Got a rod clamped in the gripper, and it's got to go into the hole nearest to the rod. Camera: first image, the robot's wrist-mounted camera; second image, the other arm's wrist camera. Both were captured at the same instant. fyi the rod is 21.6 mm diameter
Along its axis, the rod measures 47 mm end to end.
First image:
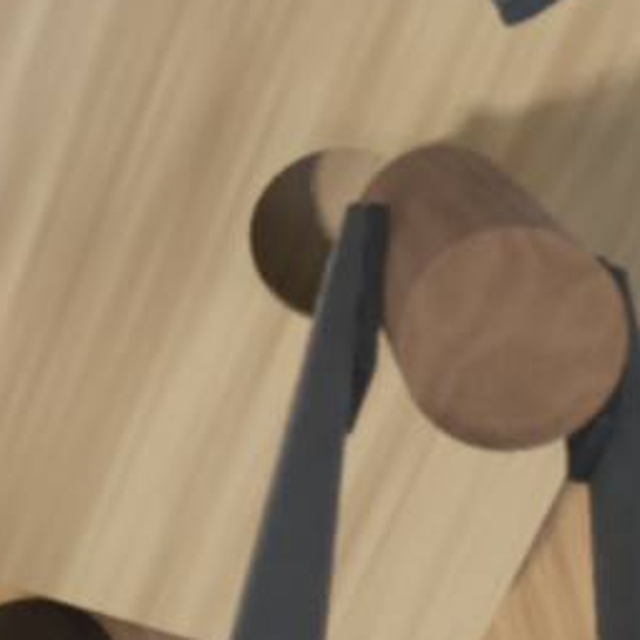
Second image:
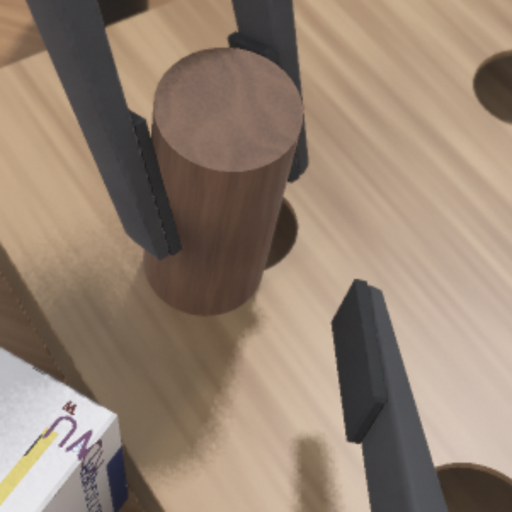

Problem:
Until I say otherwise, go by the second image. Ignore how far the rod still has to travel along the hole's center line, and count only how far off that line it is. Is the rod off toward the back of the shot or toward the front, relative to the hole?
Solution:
Toward the front
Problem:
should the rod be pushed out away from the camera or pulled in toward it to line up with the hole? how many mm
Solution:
pushed out away from the camera, 9.8 mm
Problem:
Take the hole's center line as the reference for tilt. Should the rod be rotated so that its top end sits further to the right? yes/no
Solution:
no
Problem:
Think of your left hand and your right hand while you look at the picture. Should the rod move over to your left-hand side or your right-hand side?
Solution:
It should move over to the right-hand side.
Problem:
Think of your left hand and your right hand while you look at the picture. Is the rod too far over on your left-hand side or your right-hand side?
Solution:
It's too far over on the left-hand side.
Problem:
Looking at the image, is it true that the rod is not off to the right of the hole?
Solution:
Yes
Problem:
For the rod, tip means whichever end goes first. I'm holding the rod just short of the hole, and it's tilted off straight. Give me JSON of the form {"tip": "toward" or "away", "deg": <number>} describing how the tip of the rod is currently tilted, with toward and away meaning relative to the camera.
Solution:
{"tip": "away", "deg": 9}
